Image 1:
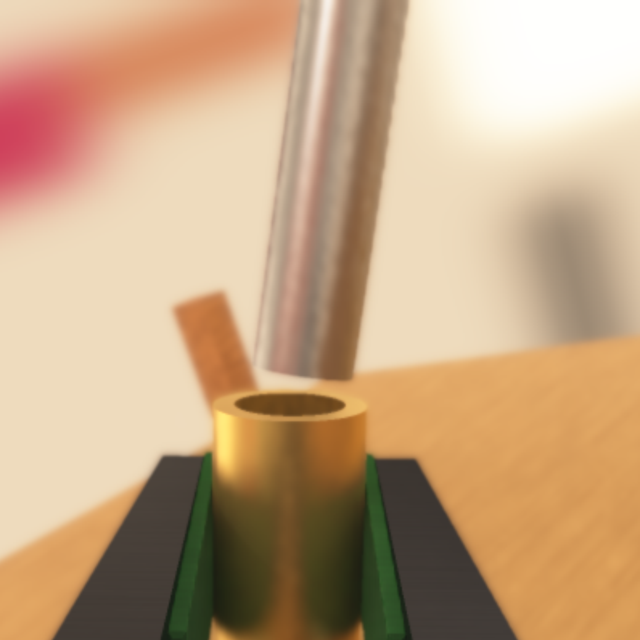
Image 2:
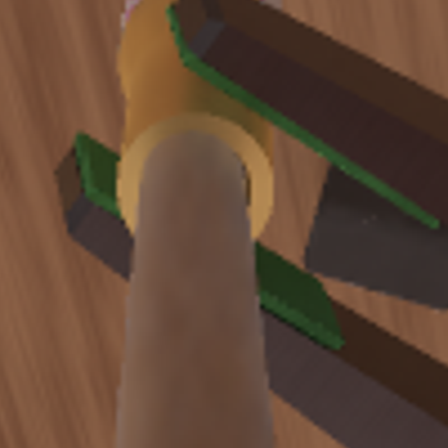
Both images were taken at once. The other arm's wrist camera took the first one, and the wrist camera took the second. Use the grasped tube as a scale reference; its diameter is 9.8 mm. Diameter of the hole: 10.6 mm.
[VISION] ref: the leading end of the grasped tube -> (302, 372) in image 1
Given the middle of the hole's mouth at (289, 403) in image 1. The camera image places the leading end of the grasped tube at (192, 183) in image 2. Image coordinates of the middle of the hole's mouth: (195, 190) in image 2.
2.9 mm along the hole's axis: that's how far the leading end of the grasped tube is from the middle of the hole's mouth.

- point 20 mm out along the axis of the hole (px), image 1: (292, 186)
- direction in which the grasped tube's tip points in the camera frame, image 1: [-0.14, 0.98, 0.17]
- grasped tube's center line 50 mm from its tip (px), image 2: (193, 304)
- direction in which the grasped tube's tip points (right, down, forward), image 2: [-0.04, -0.36, 0.93]
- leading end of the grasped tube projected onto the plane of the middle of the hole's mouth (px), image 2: (193, 174)
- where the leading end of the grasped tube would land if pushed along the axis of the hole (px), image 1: (302, 401)

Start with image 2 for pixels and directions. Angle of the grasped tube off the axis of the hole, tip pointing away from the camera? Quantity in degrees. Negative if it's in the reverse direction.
+8

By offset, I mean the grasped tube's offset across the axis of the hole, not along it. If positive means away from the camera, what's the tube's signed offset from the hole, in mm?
-1.6 mm

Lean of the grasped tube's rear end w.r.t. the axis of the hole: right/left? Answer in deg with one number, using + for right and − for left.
+1

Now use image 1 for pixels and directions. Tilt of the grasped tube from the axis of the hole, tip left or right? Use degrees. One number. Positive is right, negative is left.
-7

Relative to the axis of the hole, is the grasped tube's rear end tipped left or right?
right

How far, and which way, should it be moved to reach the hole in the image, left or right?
1.2 mm left

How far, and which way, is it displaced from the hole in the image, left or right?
1.2 mm right
